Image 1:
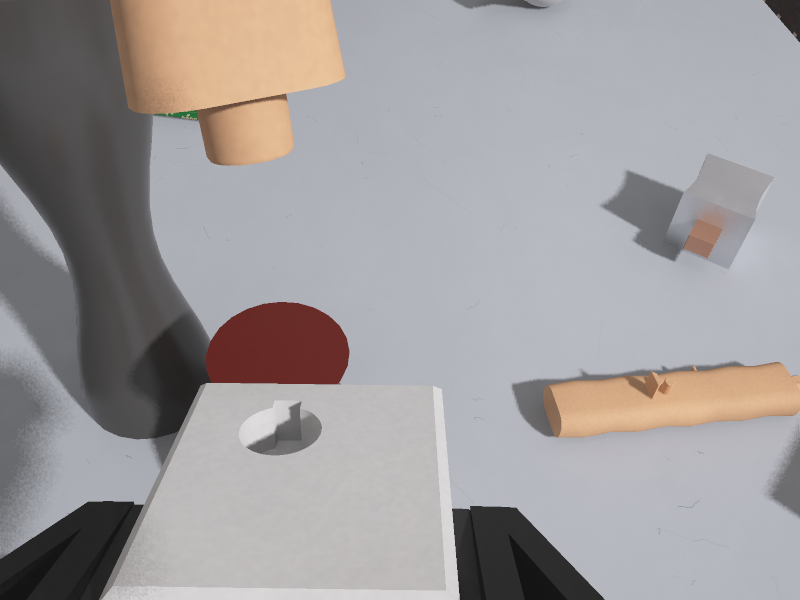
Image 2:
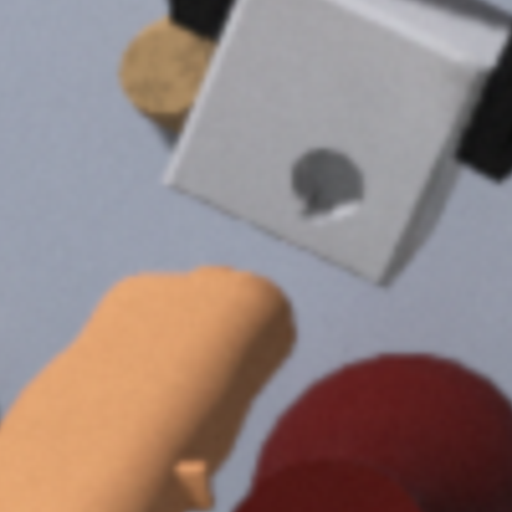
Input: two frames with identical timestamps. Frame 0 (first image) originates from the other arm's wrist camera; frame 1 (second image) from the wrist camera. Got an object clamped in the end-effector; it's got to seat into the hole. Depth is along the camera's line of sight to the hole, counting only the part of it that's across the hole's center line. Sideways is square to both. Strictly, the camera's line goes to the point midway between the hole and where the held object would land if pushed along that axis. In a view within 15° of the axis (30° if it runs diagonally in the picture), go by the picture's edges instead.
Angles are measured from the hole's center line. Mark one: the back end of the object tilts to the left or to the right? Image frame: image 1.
left

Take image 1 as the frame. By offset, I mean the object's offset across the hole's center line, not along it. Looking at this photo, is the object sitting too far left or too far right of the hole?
It's sitting too far left.
